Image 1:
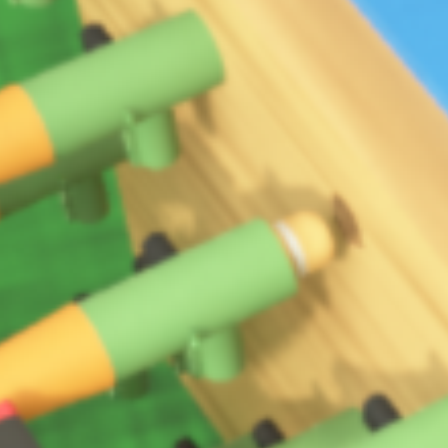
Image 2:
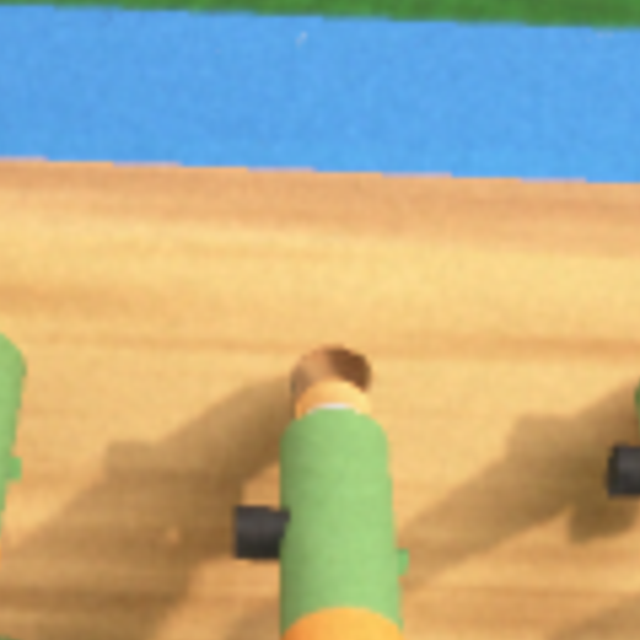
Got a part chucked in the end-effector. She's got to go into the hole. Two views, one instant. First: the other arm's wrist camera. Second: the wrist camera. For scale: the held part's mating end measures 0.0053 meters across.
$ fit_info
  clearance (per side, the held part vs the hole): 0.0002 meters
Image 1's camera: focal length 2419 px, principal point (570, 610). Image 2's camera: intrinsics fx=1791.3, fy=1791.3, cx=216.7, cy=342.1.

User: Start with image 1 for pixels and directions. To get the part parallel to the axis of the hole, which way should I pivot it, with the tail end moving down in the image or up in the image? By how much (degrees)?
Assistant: 0°
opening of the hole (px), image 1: (346, 222)
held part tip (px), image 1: (322, 233)
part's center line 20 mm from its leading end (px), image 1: (130, 327)
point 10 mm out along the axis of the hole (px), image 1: (251, 268)
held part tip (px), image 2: (332, 401)
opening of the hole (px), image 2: (331, 378)
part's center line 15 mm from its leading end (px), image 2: (338, 550)
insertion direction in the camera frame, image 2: [0.02, -0.64, 0.77]
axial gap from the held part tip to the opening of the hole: 2.5 mm
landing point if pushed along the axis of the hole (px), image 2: (331, 378)
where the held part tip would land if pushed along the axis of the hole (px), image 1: (346, 222)
